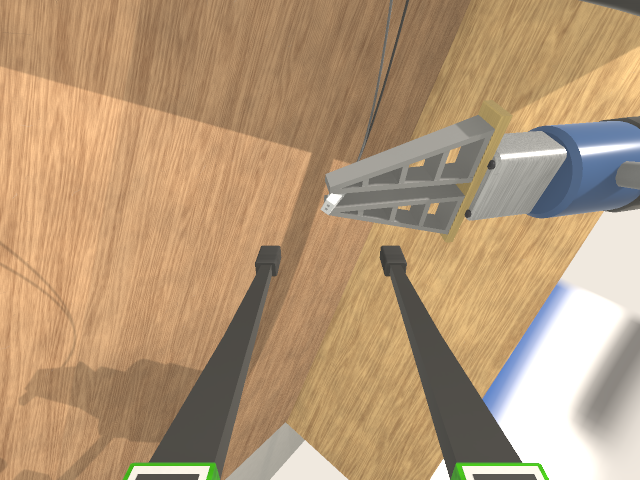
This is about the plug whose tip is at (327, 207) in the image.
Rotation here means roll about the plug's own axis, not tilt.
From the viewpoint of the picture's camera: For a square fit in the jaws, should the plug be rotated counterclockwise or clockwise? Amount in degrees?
Counterclockwise, 20°
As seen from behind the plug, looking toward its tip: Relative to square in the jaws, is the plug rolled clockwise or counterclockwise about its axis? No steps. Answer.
Counterclockwise
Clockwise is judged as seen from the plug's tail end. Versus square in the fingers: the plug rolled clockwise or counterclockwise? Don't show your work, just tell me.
Counterclockwise
